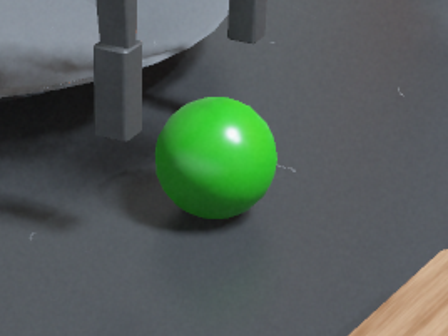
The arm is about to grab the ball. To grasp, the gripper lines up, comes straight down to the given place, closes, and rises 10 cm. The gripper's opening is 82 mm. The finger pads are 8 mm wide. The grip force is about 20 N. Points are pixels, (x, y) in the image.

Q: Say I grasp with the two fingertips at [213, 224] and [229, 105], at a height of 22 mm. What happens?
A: It's held firmly, and lifts cleanly.
